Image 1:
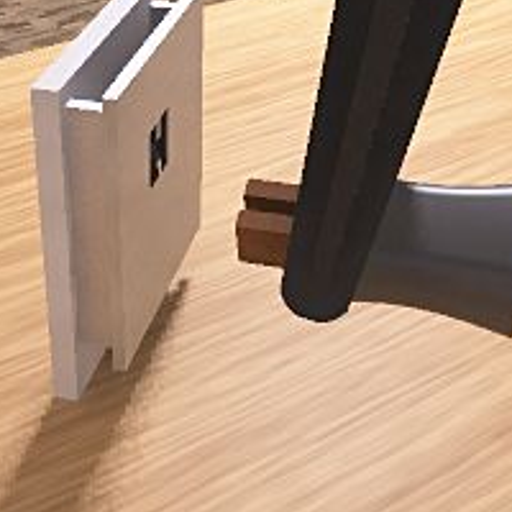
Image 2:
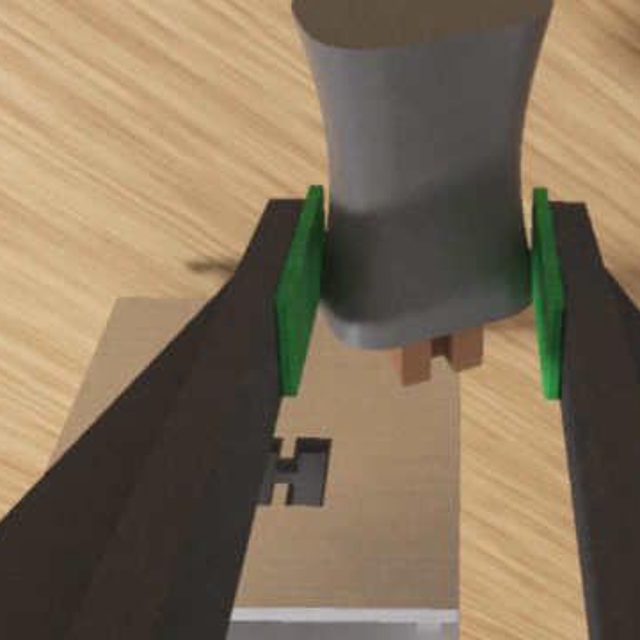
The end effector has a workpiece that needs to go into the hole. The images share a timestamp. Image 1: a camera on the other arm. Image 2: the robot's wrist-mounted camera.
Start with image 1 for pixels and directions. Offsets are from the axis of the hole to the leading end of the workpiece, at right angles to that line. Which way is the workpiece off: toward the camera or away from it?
Toward the camera, 16 mm.

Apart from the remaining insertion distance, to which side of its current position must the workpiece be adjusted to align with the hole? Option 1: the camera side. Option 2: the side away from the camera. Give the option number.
2

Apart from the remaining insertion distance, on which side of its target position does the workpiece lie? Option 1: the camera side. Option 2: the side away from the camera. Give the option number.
1

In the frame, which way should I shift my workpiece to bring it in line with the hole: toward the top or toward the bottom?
top

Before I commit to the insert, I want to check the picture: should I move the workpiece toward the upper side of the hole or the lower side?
Move it toward the upper side in the picture.

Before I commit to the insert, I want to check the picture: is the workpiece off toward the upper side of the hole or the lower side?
It's off toward the lower side in the picture.
